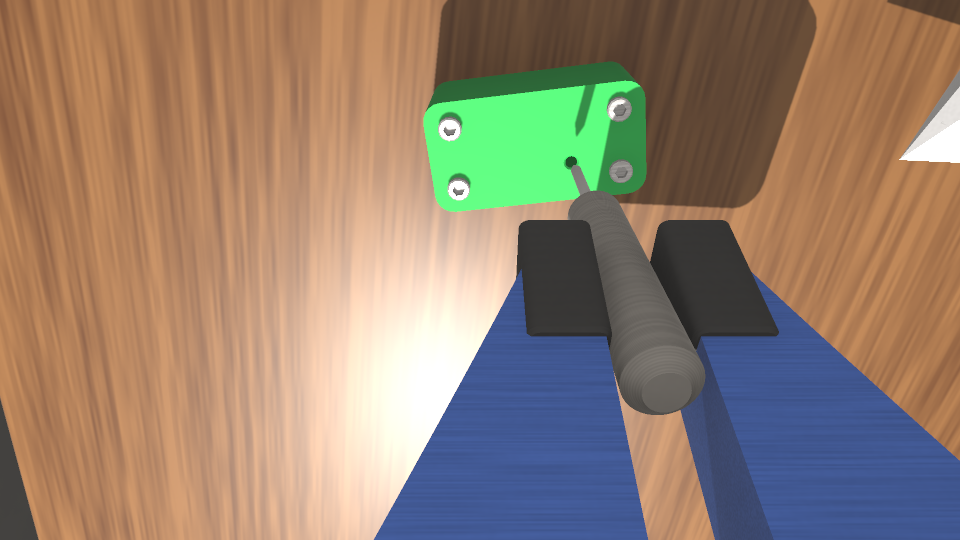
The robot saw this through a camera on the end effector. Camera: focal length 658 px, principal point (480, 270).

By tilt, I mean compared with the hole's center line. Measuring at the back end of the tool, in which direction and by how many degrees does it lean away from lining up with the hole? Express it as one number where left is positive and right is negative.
-2°
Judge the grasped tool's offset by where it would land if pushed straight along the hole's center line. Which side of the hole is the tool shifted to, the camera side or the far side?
The camera side, 1.1 mm.
